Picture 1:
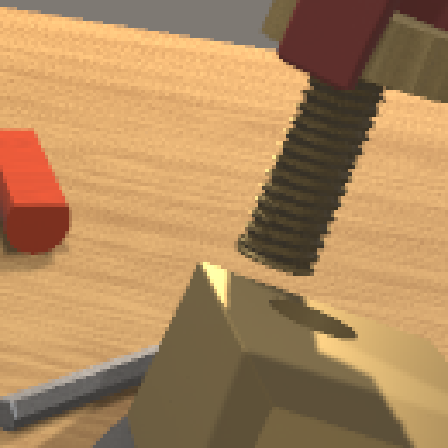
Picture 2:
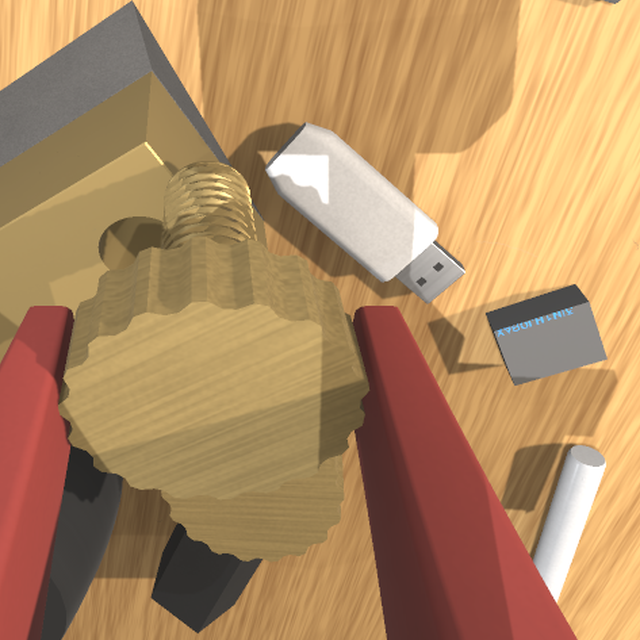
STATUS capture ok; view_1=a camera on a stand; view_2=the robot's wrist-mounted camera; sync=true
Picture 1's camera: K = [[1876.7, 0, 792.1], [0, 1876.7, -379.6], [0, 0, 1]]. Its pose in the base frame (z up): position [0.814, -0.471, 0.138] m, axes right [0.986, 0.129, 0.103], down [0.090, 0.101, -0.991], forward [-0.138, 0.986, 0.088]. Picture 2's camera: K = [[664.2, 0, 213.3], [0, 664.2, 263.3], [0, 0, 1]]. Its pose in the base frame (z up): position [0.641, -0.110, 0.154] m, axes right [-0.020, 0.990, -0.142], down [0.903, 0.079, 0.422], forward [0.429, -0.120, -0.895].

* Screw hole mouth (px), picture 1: (313,319)
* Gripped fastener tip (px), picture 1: (273,261)
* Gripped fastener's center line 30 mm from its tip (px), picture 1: (339,105)
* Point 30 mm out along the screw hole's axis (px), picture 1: (387,157)
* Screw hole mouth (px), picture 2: (141,250)
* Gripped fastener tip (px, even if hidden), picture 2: (207,196)
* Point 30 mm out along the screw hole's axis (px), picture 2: (132,366)
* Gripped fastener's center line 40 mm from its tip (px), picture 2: (212,360)
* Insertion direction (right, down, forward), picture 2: [-0.03, -0.66, 0.75]
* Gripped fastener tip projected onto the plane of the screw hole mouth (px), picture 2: (207,185)
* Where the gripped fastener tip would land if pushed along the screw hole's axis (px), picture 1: (265,278)

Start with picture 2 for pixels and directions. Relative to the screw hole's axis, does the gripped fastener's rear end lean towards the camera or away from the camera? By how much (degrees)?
Towards, 2°

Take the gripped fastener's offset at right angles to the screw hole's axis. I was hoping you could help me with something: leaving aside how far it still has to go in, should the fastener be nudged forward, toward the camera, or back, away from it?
back

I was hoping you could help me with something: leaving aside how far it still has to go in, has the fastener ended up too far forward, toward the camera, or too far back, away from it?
forward
